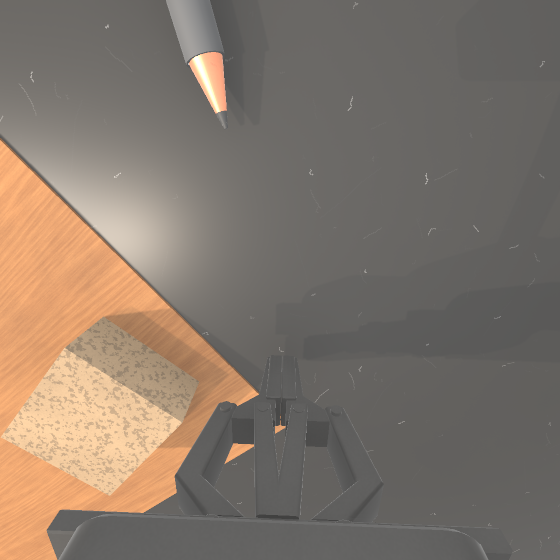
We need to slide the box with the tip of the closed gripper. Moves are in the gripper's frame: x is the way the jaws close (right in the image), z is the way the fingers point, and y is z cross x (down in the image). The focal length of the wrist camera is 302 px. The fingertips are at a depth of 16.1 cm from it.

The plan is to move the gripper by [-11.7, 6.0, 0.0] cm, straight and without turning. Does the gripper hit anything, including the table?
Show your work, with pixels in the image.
Path of the gripper's tip: [282, 368] to [87, 443]
Height above the table: 1.4 cm to 1.4 cm
After 4.5 cm, a finger hits the box at [181, 422].
Answer: Yes.

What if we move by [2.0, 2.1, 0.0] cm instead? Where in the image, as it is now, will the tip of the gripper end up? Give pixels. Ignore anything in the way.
[316, 400]

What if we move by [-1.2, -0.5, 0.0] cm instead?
[259, 358]

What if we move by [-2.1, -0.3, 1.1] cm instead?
[244, 350]

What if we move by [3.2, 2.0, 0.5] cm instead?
[337, 393]

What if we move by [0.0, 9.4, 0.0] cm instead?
[278, 490]

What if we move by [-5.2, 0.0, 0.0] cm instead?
[185, 364]

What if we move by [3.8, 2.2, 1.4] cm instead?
[345, 387]

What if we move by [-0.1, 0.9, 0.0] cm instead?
[280, 381]
